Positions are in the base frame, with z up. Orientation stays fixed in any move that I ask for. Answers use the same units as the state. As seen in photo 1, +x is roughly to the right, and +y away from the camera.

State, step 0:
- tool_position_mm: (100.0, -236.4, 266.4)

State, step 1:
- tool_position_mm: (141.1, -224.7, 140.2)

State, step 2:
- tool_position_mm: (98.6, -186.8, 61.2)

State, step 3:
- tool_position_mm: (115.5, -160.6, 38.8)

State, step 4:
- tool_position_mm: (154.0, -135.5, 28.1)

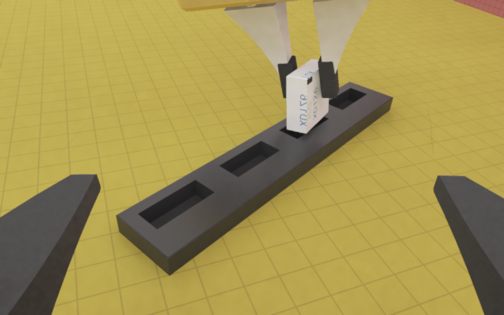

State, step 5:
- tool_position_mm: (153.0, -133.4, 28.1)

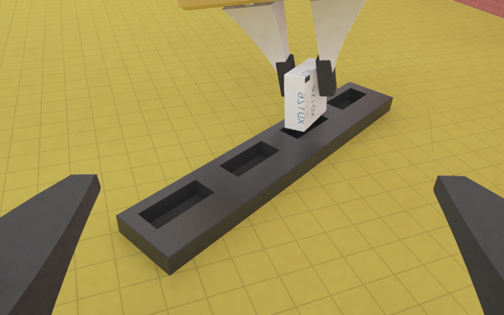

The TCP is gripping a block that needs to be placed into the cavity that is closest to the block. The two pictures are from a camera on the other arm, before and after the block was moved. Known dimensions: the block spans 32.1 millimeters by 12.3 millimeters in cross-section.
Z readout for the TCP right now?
28.1
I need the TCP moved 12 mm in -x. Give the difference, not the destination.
(-12.0, 0.0, 0.0)
